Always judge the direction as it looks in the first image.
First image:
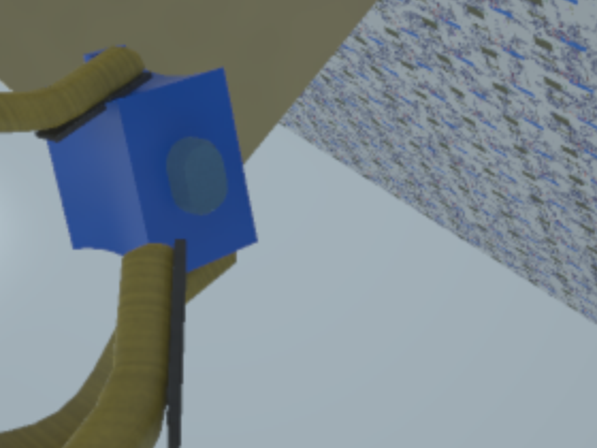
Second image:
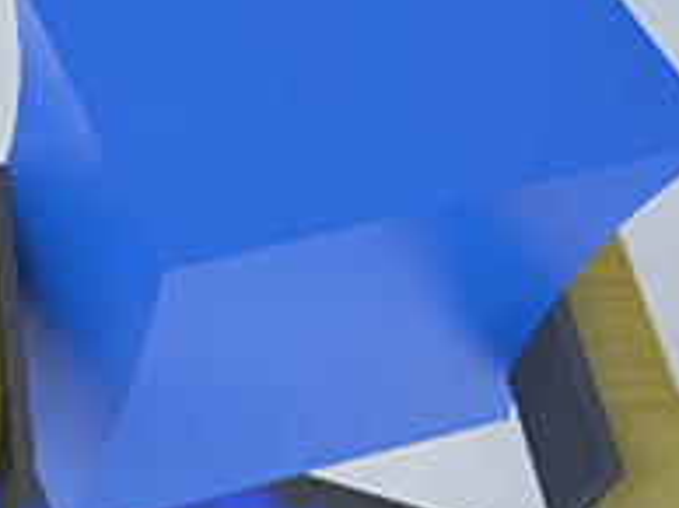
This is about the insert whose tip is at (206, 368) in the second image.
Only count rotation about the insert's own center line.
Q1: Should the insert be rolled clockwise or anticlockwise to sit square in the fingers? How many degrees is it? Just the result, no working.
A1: 16.0° anticlockwise
